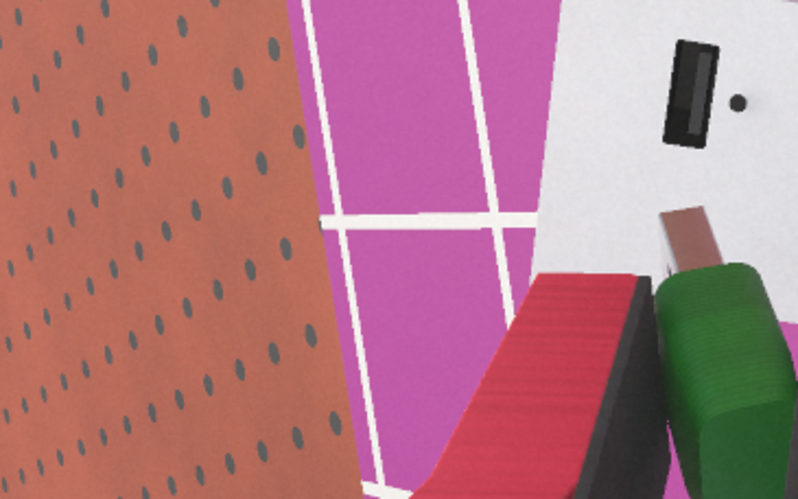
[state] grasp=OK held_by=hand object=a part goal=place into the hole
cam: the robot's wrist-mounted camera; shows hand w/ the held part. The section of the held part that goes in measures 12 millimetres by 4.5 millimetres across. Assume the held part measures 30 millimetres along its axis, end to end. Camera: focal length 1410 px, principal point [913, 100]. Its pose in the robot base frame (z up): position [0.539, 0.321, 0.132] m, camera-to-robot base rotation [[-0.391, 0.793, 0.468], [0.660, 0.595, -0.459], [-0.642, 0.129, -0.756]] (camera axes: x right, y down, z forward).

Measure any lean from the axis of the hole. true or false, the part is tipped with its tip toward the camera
true
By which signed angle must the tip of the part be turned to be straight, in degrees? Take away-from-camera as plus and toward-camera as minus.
+7°
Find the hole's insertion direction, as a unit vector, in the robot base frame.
[0.20, -0.66, -0.72]
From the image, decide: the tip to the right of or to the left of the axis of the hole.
Right
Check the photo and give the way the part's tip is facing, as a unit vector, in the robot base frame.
[0.11, -0.88, -0.47]
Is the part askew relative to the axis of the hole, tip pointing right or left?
Left
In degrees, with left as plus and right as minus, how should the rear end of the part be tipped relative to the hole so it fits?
+19°
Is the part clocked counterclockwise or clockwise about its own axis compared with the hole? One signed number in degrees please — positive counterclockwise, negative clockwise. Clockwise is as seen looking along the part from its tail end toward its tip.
11
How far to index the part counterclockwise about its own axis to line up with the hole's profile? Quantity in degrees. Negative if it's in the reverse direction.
-11
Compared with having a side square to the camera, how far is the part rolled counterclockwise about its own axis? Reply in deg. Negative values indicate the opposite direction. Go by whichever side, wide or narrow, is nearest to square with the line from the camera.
-11
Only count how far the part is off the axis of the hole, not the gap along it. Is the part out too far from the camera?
Yes
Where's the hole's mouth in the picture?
[691, 95]
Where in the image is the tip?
[684, 258]
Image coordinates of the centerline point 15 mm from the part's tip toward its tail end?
[716, 357]
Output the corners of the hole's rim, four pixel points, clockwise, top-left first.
[676, 38], [720, 45], [705, 150], [661, 143]
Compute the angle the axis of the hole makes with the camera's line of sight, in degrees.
20
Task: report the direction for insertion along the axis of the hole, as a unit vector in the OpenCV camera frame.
[-0.05, -0.33, 0.94]
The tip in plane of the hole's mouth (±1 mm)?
No
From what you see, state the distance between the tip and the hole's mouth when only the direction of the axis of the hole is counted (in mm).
22.6
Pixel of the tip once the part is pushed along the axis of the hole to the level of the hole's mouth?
[705, 170]
